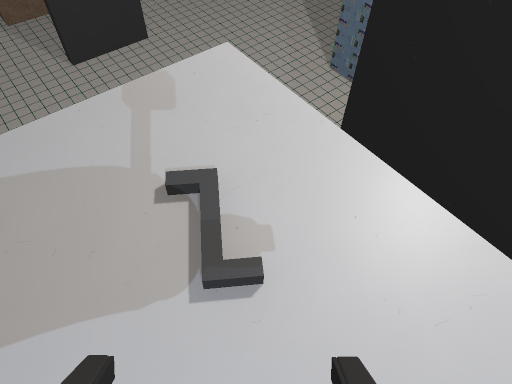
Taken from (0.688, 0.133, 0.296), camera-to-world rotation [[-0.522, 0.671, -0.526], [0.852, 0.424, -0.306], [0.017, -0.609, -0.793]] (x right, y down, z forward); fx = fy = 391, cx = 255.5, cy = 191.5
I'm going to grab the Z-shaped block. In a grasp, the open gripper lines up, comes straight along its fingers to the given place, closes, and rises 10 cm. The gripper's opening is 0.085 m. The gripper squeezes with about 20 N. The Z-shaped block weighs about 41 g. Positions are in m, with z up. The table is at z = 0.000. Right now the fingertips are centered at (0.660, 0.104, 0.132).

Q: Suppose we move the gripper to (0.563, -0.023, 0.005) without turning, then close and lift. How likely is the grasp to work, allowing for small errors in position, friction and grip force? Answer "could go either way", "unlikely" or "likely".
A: could go either way

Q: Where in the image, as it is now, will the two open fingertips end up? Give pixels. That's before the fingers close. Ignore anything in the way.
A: (124, 222) and (221, 223)

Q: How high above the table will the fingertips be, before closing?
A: 0.005 m
